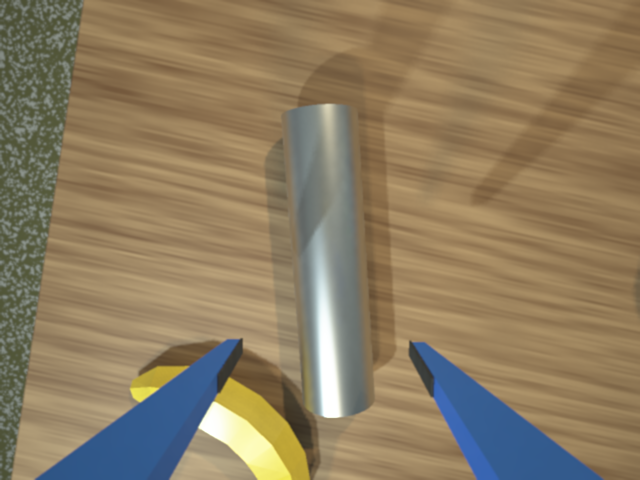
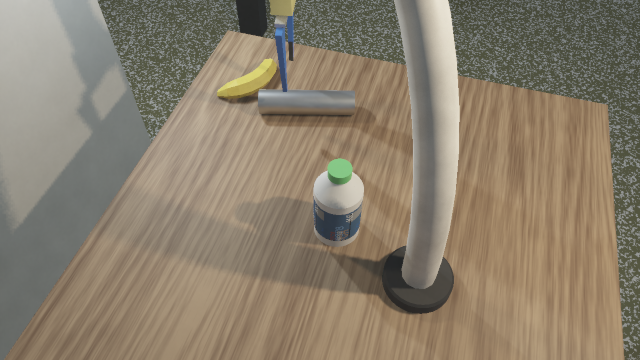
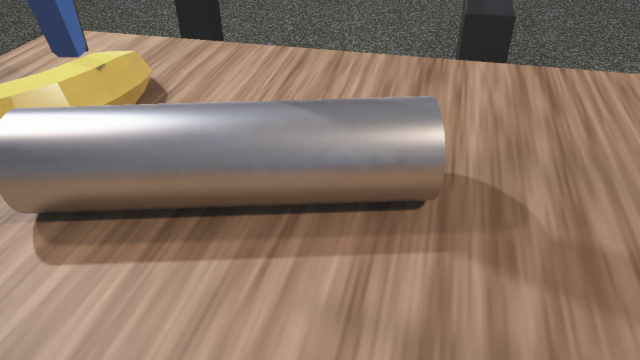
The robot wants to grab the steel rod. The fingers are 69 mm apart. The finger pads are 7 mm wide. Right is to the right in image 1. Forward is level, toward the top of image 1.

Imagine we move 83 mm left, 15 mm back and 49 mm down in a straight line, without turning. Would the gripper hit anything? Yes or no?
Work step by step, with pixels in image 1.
Path of the gripper's tip: (325, 346) to (173, 340)
Height above the table: 74 mm to 25 mm
Nothing is in the way.
Answer: No
